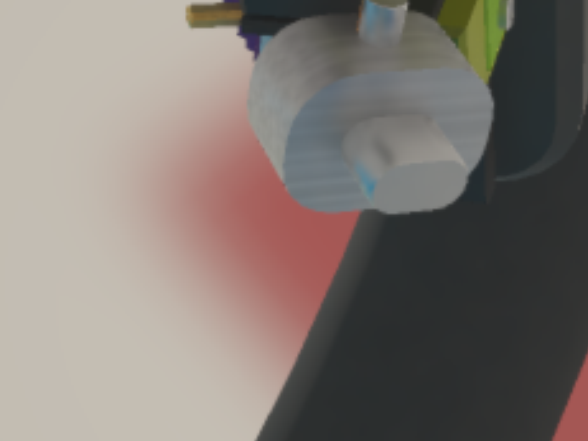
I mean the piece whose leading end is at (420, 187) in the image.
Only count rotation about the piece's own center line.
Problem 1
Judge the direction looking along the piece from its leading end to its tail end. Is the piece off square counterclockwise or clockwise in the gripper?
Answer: clockwise
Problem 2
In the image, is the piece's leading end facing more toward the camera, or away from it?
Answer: toward
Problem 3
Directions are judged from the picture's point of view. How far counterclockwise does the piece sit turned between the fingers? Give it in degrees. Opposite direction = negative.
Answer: -15.4
